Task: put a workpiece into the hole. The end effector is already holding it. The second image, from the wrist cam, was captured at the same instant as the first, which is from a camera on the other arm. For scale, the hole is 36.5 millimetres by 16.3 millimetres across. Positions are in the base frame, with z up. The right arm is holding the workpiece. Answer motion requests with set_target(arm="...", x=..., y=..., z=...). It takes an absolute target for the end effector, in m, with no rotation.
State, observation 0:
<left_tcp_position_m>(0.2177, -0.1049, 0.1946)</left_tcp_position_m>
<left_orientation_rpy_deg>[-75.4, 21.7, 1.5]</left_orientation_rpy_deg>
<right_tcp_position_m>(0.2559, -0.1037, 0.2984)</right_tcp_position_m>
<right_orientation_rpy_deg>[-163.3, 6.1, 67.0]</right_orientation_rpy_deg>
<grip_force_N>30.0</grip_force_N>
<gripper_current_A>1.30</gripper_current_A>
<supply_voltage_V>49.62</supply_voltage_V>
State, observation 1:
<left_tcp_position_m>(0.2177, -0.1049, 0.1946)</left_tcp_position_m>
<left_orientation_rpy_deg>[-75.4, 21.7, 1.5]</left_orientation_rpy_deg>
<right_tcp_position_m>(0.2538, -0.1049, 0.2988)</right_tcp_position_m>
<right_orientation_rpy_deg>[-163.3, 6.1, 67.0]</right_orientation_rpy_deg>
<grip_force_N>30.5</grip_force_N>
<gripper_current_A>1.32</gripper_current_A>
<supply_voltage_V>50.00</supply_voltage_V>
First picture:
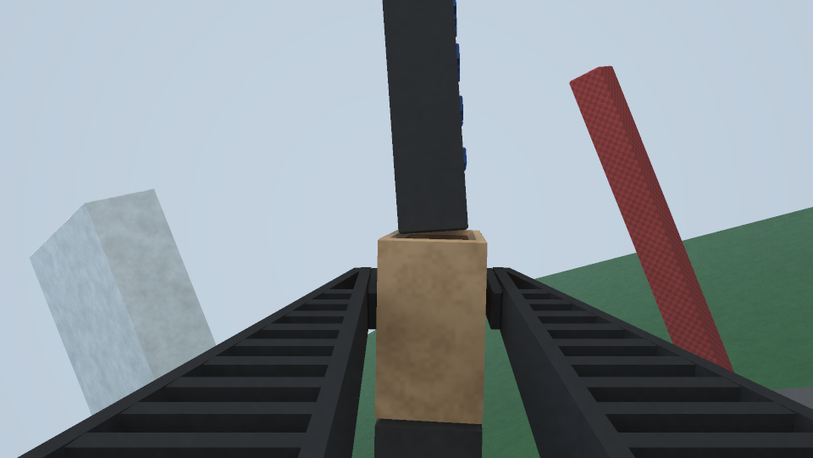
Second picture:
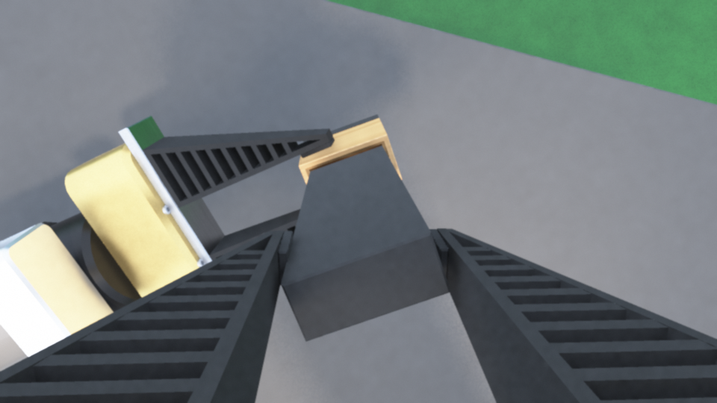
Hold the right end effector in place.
set_target(arm="right", x=0.2538, y=-0.1049, z=0.2988)
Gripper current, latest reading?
1.32 A
